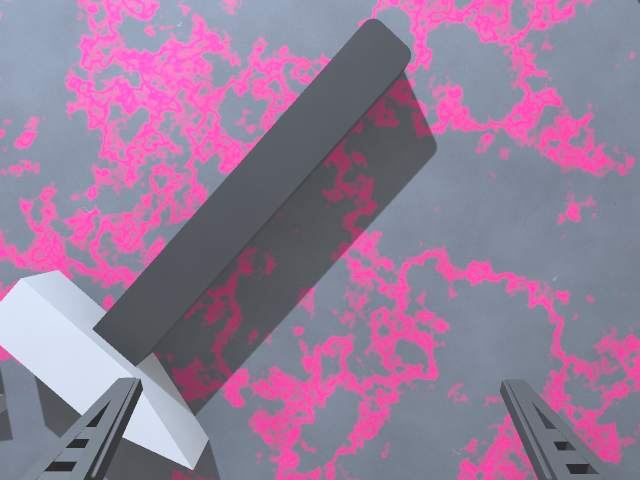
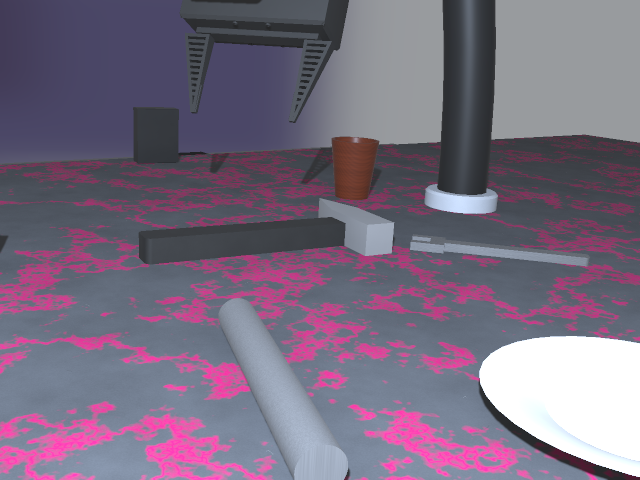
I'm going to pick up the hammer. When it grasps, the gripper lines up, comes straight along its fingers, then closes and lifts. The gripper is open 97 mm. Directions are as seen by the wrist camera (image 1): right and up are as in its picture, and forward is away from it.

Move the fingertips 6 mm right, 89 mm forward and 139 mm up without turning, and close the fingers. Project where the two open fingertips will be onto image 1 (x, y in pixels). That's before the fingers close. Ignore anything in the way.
(229, 23) and (439, 23)

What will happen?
It slips out as the fingers close.
